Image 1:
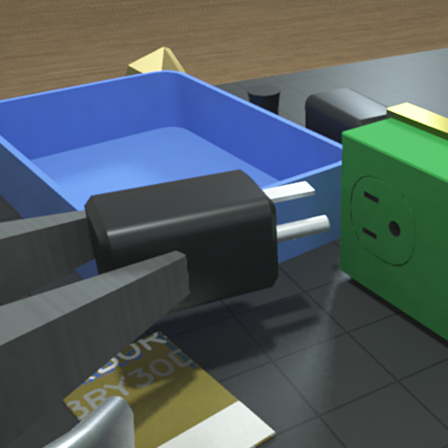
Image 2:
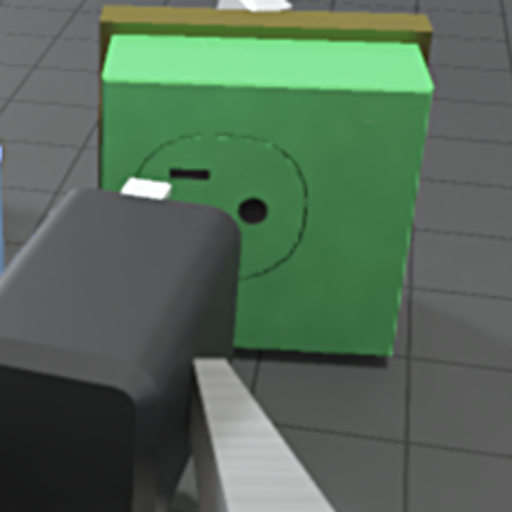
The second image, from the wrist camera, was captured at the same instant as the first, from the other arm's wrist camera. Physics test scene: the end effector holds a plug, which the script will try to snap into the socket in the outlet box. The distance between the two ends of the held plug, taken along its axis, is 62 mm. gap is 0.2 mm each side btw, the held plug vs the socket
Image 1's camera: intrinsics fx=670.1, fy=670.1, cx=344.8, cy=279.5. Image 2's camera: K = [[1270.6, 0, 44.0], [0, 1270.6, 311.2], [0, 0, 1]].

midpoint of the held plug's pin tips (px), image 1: (318, 214)
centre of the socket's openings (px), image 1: (381, 221)
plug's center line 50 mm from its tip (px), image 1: (147, 251)
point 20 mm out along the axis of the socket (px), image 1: (331, 241)
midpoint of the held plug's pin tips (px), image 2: (181, 227)
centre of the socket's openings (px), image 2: (218, 209)
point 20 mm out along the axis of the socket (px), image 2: (216, 265)
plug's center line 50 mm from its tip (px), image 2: (76, 401)
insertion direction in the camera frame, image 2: [0.13, -0.51, 0.85]
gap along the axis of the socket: 20.4 mm
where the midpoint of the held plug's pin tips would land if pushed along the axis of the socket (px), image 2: (185, 172)
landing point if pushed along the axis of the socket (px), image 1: (369, 195)

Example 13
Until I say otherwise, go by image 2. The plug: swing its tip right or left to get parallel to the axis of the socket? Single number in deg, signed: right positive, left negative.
-13.1

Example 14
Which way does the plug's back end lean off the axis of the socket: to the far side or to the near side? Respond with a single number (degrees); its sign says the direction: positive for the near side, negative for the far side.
0.3

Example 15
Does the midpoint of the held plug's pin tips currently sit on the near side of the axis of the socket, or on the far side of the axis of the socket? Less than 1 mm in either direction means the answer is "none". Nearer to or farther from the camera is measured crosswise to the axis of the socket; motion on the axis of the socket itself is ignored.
near side

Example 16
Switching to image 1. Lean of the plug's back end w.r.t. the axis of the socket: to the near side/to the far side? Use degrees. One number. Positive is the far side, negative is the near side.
10.6

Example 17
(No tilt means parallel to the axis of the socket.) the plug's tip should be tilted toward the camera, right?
no
